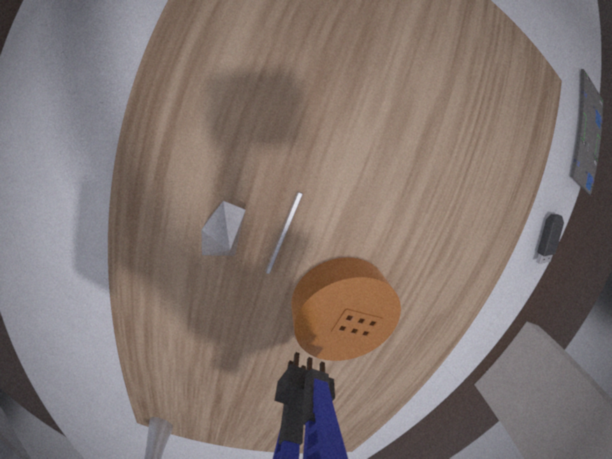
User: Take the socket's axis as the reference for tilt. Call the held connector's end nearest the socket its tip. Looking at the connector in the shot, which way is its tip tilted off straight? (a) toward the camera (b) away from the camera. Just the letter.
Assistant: b

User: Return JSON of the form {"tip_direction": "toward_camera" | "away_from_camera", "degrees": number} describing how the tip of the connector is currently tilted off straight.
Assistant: {"tip_direction": "away_from_camera", "degrees": 6}

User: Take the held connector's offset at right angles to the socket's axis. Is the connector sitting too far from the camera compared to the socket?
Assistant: Yes

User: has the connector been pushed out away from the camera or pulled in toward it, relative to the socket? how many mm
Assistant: pushed out away from the camera, 10.5 mm

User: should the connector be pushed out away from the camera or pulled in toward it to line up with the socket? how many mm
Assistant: pulled in toward the camera, 10.5 mm

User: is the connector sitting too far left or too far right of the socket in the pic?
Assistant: too far left

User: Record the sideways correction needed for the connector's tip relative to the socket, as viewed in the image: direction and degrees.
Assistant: Left, 8°

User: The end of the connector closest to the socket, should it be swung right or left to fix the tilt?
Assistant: It should be swung left.

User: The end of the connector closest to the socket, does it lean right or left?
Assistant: It leans right.
